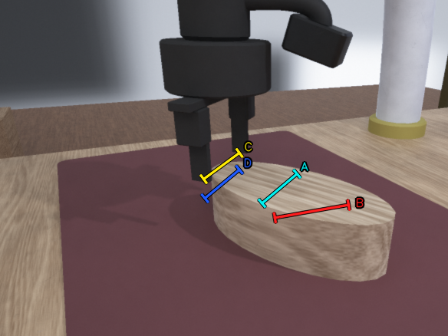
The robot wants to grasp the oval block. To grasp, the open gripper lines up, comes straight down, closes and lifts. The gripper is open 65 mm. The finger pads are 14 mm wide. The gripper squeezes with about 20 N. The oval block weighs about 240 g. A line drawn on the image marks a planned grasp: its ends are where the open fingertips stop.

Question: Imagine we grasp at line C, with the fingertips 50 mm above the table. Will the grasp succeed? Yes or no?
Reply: No
